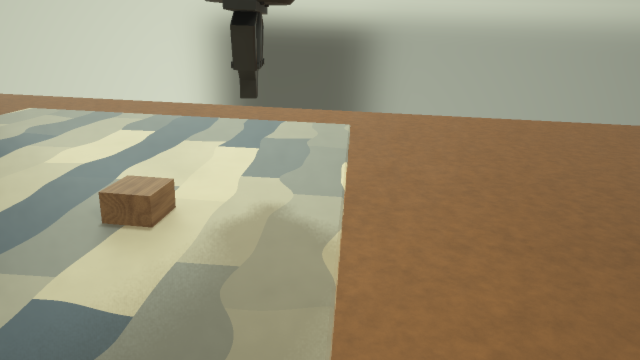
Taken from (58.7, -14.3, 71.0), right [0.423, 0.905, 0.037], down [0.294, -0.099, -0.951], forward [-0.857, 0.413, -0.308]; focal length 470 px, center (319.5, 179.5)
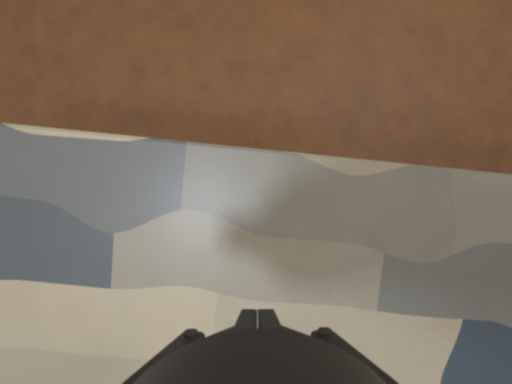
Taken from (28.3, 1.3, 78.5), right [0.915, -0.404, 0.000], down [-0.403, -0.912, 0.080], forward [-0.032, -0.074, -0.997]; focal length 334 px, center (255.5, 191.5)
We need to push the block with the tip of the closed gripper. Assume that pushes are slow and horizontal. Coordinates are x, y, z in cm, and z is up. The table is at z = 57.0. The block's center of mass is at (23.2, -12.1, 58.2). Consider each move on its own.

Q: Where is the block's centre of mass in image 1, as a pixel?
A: (139, 200)

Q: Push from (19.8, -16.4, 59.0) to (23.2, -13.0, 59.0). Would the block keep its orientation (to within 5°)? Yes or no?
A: No

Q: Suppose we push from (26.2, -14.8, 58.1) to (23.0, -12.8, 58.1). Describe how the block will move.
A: It slides, and turns clockwise by about 20° (seen from above).

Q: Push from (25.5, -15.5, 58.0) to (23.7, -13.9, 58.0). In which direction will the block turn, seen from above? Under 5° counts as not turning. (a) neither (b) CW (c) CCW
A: b

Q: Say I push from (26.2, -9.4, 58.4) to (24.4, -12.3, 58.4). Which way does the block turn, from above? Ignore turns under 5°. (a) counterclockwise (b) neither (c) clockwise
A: c

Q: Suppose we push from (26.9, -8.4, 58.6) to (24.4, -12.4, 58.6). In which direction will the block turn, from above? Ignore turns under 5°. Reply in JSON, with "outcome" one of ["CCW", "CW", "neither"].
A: {"outcome": "CW"}

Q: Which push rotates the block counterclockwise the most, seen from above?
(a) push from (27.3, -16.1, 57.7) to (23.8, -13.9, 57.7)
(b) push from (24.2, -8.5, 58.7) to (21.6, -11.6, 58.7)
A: (b)
